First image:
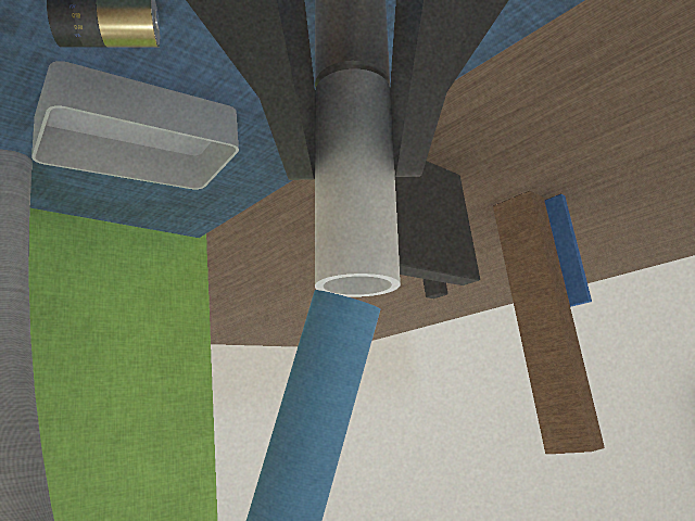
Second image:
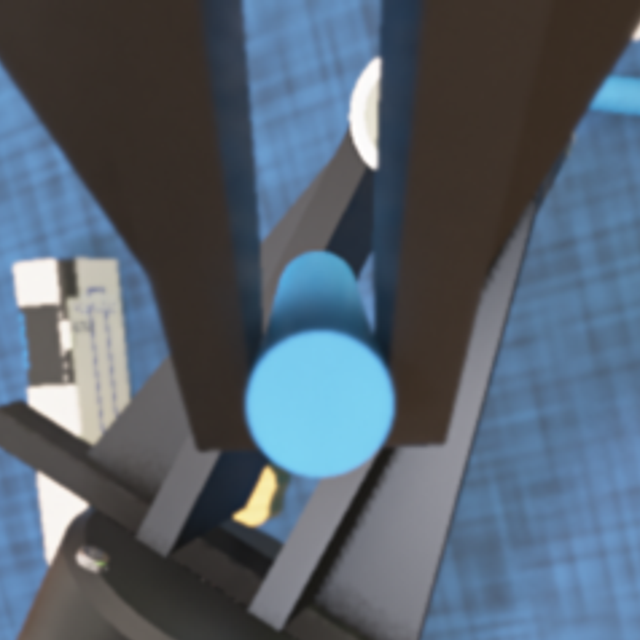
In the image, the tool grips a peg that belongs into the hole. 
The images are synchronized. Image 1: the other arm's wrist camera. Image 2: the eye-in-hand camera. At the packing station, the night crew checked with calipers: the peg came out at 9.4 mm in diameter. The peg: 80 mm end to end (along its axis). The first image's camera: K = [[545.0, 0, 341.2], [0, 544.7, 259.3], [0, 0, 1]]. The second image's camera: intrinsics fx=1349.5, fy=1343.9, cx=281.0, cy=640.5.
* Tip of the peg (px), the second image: (317, 291)
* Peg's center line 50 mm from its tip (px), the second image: (318, 345)
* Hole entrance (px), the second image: (413, 114)

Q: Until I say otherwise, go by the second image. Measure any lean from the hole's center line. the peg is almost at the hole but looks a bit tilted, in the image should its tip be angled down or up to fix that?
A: its tip should be angled down.

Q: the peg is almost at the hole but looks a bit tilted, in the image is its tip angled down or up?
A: its tip is angled up.
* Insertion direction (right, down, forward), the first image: [-0.01, -0.95, 0.32]

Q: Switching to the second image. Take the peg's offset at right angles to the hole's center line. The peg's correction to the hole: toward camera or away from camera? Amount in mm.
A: Toward camera, 10.3 mm.
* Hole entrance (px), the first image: (357, 286)
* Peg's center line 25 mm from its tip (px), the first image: (294, 485)

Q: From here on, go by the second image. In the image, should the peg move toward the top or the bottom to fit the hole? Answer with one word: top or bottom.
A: top

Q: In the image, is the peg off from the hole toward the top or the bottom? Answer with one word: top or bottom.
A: bottom
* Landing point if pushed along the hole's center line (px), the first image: (346, 244)
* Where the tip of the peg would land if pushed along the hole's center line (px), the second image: (338, 286)

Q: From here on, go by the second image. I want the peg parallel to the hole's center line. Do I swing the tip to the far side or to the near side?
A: Near side

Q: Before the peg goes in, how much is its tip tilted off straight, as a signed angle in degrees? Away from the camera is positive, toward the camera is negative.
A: +19.2°
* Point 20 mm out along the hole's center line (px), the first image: (360, 400)
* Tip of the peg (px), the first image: (347, 300)
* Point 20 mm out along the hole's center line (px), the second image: (362, 106)
